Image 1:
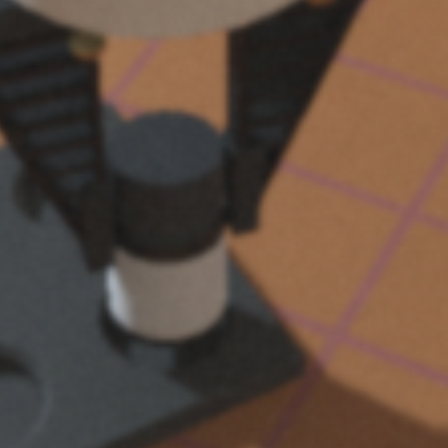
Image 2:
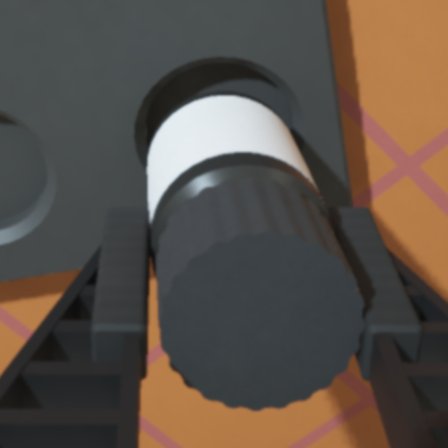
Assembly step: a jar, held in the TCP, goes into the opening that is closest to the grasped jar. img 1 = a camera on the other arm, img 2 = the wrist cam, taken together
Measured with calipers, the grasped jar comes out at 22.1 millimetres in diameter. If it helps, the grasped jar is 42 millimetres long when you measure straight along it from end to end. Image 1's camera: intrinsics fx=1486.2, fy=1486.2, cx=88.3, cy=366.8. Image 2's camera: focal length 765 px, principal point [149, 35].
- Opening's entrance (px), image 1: [166, 317]
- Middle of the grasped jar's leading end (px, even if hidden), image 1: [168, 313]
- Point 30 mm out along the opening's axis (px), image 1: [164, 214]
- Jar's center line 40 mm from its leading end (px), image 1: [165, 153]
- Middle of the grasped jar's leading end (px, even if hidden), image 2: [219, 154]
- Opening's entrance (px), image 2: [219, 135]
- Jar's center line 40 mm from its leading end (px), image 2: [259, 315]
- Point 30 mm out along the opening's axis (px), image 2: [236, 257]
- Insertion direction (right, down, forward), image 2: [0.02, -0.37, 0.93]
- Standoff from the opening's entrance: 3.1 mm
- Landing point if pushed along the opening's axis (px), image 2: [218, 144]
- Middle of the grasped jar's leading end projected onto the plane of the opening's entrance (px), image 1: [168, 323]

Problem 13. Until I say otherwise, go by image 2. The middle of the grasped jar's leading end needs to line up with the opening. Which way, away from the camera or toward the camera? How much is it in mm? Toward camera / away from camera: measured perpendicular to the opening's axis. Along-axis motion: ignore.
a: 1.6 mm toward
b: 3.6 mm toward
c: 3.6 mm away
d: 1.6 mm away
a

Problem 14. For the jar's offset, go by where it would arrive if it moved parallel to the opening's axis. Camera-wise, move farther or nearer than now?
Nearer

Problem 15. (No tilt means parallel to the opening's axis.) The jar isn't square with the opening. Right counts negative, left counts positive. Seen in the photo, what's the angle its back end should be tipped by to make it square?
3°

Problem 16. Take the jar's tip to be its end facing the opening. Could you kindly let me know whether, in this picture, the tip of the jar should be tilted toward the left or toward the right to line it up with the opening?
The tip should be tilted toward the right.

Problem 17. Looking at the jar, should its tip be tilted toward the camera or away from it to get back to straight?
toward

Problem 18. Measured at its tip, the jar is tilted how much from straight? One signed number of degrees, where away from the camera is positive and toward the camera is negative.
+6°

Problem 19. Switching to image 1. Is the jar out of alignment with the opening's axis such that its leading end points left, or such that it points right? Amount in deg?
0°
